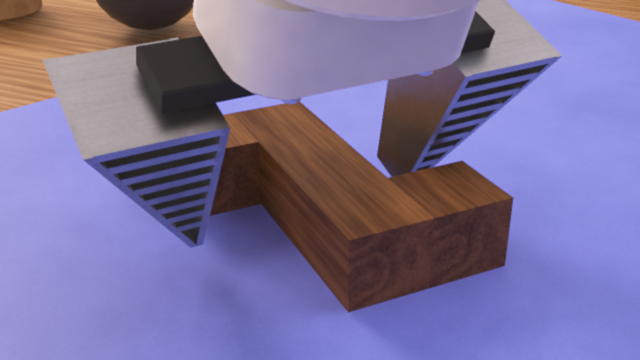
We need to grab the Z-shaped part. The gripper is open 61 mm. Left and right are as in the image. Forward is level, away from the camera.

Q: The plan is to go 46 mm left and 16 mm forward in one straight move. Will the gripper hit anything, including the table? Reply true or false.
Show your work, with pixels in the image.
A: Path of the gripper's tip: (296, 197) to (142, 171)
Height above the table: 10 mm to 10 mm
After 16 mm, a finger hits the Z-shaped part at (326, 148).
Answer: true
